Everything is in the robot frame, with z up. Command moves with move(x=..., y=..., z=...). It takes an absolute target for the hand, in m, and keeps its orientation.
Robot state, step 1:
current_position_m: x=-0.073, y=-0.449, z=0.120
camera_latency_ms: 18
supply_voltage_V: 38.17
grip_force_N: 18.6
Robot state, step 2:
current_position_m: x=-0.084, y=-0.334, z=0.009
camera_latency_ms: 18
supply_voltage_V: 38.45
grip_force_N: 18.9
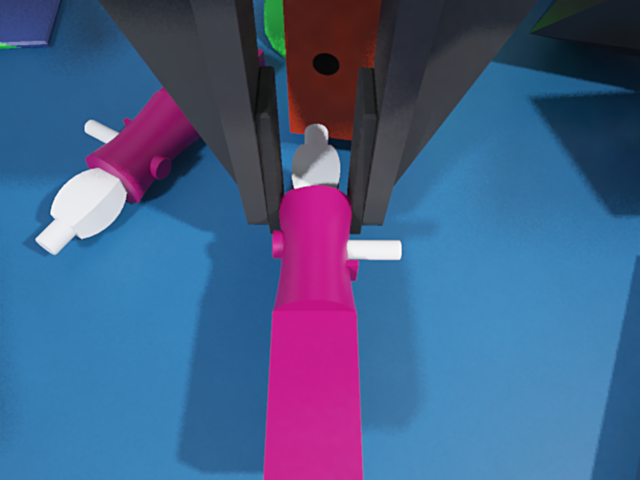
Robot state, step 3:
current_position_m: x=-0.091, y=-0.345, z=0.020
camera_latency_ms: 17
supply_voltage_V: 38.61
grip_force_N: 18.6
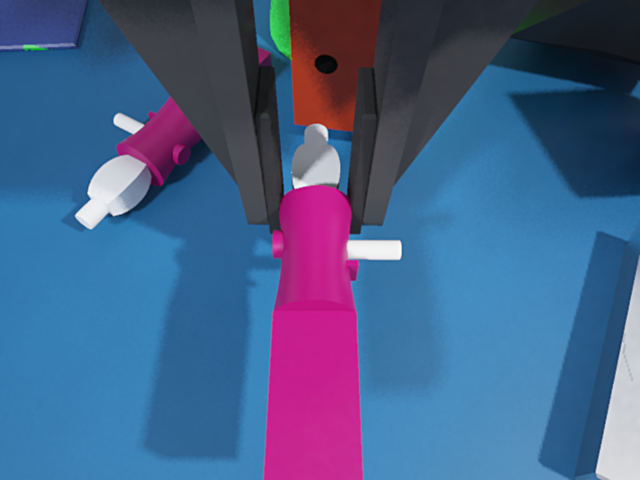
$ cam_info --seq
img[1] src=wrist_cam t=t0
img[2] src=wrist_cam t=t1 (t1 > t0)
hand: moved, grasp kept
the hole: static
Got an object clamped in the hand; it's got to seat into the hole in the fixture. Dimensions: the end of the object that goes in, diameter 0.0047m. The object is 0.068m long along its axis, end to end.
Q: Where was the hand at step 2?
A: x=-0.084, y=-0.334, z=0.009
